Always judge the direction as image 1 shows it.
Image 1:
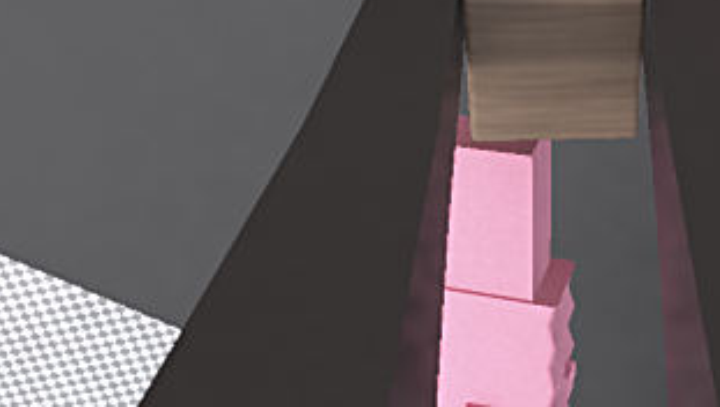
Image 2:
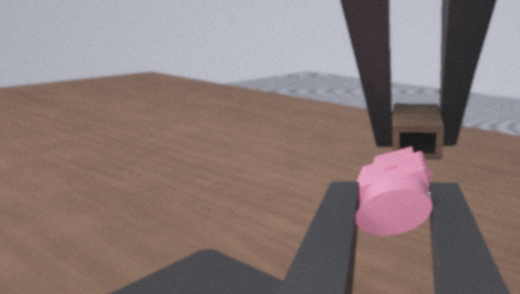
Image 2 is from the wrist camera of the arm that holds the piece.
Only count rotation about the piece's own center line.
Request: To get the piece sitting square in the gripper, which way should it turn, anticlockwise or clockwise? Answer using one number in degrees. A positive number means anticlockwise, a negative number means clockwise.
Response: 16

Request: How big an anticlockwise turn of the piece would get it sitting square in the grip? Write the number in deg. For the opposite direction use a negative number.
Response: 16
